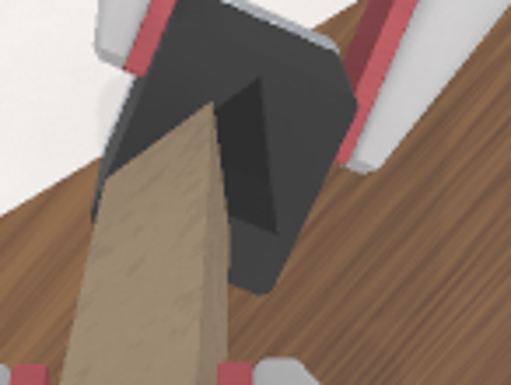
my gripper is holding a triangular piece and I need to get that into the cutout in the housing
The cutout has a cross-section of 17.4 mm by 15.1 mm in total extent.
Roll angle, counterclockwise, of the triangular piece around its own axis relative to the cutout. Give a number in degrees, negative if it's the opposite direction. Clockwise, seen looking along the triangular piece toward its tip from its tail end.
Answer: 0.8

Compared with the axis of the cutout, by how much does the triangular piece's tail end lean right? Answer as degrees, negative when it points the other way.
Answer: -1.5

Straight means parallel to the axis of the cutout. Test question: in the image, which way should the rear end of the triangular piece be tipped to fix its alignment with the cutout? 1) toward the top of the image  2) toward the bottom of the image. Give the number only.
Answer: 1

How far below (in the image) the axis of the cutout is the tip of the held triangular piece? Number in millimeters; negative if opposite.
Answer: 0
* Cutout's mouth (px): (222, 162)
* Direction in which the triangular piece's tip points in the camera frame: [0.00, -0.45, 0.90]

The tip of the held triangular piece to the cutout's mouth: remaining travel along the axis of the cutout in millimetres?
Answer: Unclear from nearly end-on: probably 0 to 5 mm. A side view would settle it.
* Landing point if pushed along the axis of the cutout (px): (182, 166)
